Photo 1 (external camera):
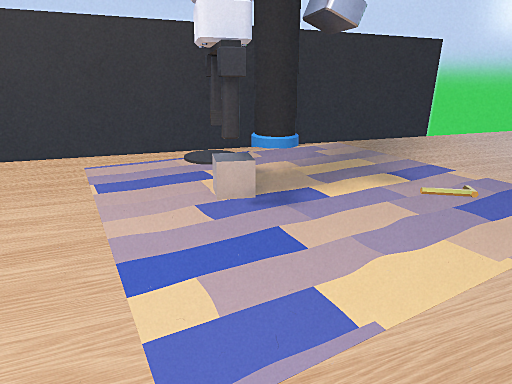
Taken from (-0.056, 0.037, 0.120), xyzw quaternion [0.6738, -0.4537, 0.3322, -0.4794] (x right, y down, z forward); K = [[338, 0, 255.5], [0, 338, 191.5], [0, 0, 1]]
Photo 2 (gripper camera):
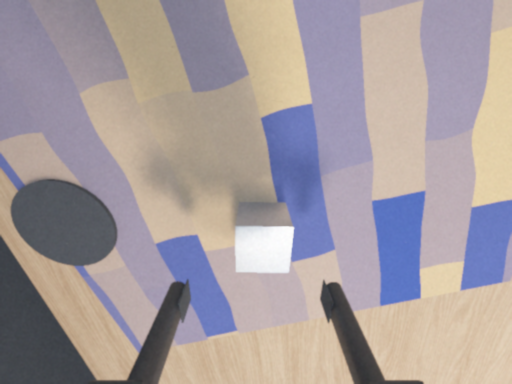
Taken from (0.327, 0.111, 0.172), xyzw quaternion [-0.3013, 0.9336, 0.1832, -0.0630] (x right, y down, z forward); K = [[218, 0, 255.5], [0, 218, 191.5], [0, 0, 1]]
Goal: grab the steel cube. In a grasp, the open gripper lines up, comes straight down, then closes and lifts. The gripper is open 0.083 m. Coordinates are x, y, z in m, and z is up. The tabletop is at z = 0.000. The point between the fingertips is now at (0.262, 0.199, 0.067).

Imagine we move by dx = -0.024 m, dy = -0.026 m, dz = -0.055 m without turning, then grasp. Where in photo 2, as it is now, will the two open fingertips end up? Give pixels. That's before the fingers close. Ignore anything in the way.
(247, 231) and (344, 231)

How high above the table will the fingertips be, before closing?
0.012 m

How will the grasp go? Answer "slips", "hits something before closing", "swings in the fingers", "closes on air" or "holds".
hits something before closing

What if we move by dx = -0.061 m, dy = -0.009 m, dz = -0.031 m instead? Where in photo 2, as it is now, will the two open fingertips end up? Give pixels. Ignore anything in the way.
(272, 284) and (373, 284)

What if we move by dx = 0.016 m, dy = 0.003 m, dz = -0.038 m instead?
(183, 244) and (289, 245)

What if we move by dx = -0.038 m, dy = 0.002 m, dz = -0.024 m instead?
(240, 287) and (347, 287)

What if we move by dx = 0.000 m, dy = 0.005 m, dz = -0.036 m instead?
(199, 256) and (304, 256)
